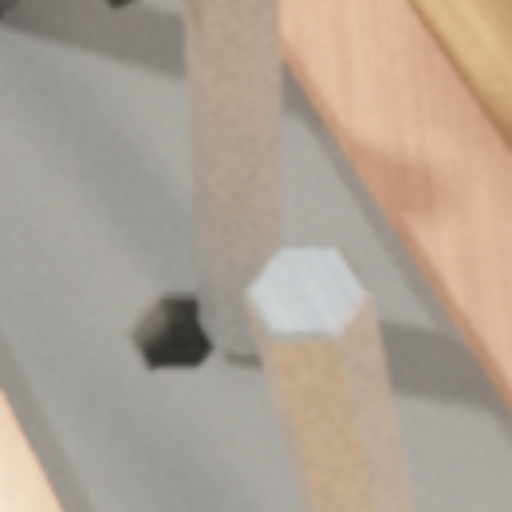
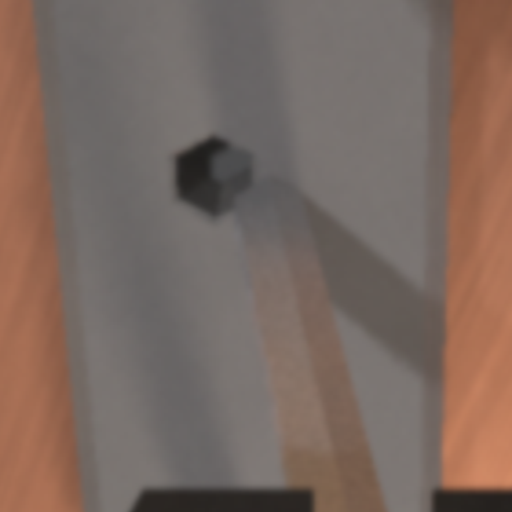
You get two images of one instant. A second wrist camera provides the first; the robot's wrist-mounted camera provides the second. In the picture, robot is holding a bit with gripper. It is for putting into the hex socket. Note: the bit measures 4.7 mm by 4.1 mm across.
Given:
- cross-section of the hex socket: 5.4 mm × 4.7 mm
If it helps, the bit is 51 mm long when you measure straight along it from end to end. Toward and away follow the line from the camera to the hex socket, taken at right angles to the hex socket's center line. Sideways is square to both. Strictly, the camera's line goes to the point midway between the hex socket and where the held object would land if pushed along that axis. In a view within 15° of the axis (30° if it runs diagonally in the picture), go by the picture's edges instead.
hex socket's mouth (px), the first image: (177, 331)
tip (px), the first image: (240, 326)
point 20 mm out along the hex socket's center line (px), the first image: (110, 129)
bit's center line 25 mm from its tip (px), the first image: (233, 40)
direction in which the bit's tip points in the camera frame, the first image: [-0.13, 0.60, 0.79]
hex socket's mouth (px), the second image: (214, 179)
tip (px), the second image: (267, 211)
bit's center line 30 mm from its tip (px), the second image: (329, 475)
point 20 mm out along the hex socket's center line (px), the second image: (189, 338)
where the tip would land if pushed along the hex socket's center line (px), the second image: (267, 208)
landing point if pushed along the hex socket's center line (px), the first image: (241, 330)
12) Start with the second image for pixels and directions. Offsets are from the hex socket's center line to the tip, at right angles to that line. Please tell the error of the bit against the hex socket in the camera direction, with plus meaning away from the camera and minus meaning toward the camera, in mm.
+1.4 mm
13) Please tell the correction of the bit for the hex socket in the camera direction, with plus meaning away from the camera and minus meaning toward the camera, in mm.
-1.4 mm
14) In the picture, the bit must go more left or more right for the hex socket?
More left
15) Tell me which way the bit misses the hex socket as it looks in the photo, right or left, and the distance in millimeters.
Right, 3.4 millimeters
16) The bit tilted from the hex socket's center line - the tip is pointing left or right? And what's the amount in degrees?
left, 8°
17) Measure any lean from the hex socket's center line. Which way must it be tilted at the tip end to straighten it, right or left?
right
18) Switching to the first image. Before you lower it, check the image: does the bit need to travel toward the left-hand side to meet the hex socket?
Yes
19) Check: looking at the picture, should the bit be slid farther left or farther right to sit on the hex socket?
Farther left
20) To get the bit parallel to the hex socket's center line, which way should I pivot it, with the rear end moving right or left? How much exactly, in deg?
left, 8°
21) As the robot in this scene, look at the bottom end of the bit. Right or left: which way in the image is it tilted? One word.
left
